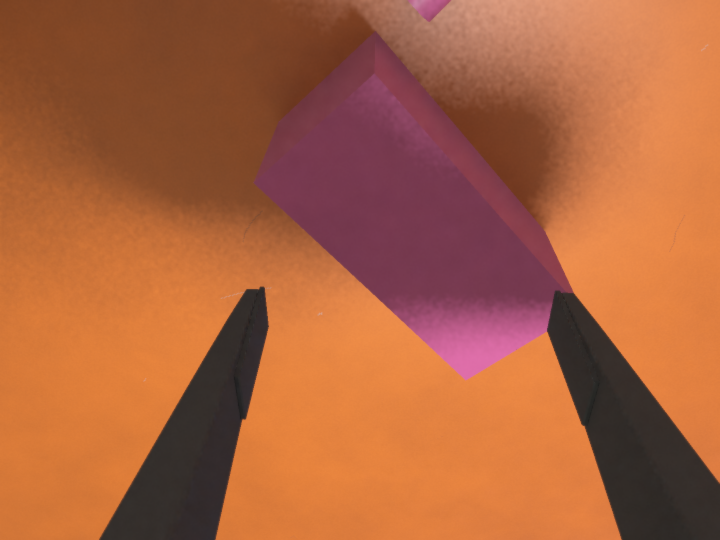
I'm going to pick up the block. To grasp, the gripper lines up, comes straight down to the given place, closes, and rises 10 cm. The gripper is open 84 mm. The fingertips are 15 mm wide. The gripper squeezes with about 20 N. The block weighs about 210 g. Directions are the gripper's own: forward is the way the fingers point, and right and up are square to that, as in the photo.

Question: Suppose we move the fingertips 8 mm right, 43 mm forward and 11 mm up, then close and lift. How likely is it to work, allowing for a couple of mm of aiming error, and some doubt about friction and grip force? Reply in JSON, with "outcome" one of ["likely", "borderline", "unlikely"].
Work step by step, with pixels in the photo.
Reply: Open fingertips: (305, 208) and (548, 211)
Their height above the table: 21 mm
Way in: clear.
The fingers overlap it by 31 mm from their tips.
Width at the pads: 75 mm
Once gripped, the pads press on it about 15° from head-on.
Weight: about 210 g
Center of mass: (422, 210), 2 mm horizontally from the middle of where it's gripped
The pads can hold that.
Answer: {"outcome": "likely"}

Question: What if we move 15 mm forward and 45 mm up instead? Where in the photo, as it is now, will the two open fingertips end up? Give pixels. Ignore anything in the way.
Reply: (261, 144) and (565, 146)

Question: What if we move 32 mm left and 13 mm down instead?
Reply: (167, 340) and (437, 344)
